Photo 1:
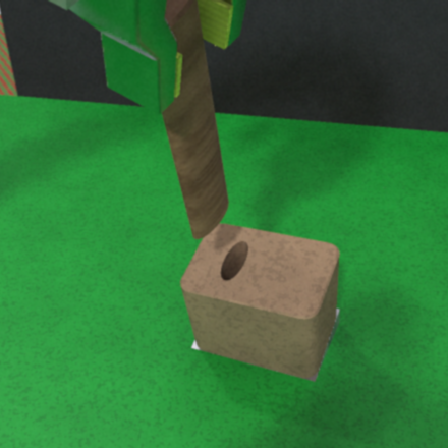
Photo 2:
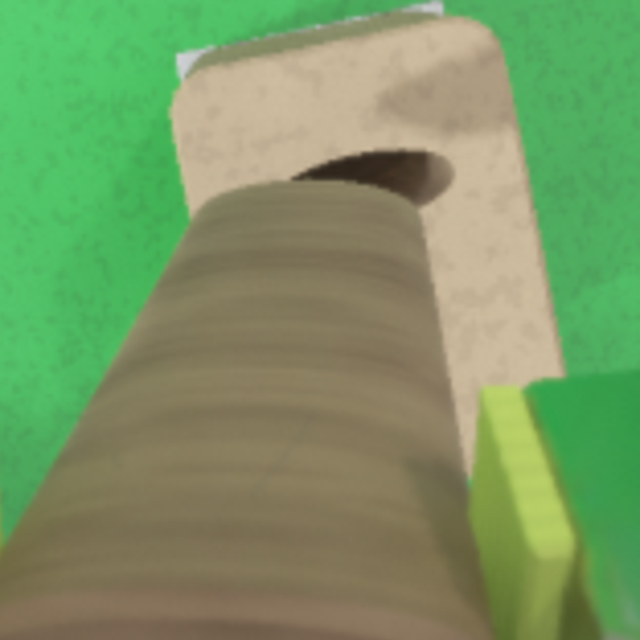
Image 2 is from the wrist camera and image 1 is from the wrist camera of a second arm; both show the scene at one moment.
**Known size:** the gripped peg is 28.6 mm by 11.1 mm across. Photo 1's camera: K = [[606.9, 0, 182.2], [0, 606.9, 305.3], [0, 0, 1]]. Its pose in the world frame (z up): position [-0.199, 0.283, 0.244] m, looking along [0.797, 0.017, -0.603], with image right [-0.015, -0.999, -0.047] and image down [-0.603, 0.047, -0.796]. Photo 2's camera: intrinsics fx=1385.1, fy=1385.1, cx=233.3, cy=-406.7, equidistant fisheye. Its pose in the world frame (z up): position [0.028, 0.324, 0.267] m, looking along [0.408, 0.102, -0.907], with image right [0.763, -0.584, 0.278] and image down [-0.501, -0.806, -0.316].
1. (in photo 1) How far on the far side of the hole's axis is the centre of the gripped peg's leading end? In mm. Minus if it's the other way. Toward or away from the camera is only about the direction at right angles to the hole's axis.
-7

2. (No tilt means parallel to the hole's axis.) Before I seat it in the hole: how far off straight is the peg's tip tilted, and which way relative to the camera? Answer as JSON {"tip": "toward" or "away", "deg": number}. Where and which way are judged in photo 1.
{"tip": "away", "deg": 6}

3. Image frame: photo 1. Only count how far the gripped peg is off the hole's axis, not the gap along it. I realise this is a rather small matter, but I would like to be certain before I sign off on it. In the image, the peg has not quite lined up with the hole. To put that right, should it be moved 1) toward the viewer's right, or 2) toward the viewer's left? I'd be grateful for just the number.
1

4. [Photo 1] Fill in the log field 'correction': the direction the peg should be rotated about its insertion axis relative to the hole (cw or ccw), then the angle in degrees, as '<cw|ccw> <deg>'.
ccw 11

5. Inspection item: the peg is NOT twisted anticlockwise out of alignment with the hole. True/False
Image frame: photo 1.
True
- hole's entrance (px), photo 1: x=234, y=260
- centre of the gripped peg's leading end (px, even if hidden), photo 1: x=211, y=219
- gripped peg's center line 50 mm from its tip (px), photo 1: x=195, y=143
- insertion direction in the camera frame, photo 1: [0.17, 0.60, 0.78]
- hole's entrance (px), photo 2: x=362, y=189
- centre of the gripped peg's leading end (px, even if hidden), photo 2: x=308, y=219
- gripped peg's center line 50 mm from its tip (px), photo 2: x=285, y=340
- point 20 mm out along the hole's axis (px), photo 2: x=375, y=210
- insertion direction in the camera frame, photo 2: [0.00, 0.28, 0.96]
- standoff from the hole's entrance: 40 mm
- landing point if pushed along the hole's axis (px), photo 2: x=294, y=176
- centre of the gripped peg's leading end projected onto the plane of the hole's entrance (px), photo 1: x=220, y=272

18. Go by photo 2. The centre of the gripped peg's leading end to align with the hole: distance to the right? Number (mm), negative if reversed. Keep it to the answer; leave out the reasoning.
10

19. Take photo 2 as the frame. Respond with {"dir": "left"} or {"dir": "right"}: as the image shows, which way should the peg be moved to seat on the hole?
{"dir": "right"}
